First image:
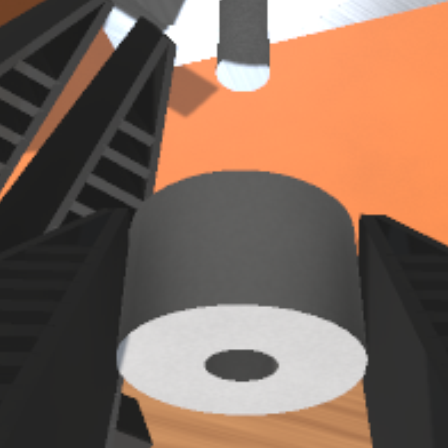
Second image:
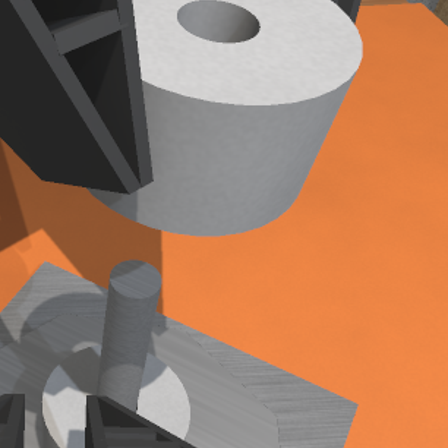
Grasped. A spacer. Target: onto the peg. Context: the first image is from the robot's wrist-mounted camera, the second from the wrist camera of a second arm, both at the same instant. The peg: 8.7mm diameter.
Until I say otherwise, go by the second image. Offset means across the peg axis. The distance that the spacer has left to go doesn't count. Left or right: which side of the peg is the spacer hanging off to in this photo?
right
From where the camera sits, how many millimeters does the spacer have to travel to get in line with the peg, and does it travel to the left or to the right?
4 mm, to the left
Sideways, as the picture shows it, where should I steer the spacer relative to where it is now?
Further left
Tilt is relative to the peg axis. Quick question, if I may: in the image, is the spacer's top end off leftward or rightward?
It is off 3° rightward.
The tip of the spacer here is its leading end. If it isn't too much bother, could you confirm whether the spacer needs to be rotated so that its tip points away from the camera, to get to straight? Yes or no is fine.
No
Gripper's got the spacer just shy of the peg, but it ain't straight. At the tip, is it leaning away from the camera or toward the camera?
Away
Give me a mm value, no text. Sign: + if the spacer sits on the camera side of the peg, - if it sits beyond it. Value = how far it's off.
2
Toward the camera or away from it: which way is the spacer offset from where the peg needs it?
Toward
